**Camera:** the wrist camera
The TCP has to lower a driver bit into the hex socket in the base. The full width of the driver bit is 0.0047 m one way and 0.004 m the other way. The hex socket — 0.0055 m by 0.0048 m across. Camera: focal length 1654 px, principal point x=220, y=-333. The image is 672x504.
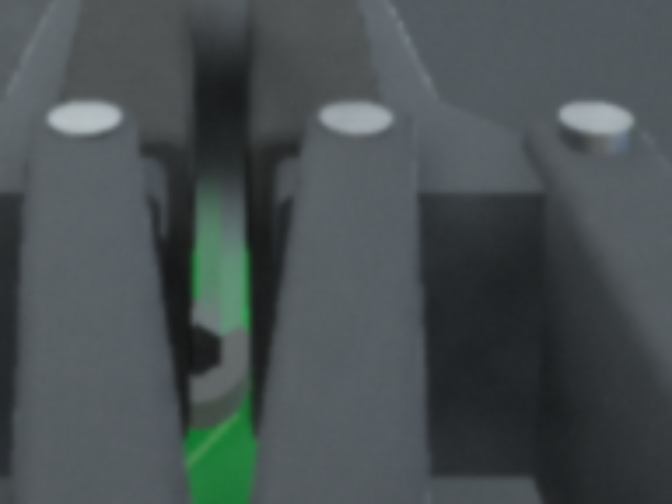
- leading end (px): x=221, y=313
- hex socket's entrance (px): x=197, y=349
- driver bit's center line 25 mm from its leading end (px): x=220, y=185
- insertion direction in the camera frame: [0.00, 0.73, 0.69]
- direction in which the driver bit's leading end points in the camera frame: [0.00, 0.72, 0.70]
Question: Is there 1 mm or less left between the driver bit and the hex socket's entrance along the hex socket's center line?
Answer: no
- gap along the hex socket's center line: 6.1 mm
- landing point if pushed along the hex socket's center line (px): x=221, y=341
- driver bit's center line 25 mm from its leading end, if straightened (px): x=221, y=181
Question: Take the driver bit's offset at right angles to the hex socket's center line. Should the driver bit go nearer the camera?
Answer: Yes
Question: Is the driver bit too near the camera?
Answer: No
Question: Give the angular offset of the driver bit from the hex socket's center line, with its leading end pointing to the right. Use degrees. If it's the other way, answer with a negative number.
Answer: 0.1
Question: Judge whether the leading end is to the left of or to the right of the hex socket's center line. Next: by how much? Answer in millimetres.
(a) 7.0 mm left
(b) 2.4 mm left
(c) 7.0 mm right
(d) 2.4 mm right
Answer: d
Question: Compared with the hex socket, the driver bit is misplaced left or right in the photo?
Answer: Right
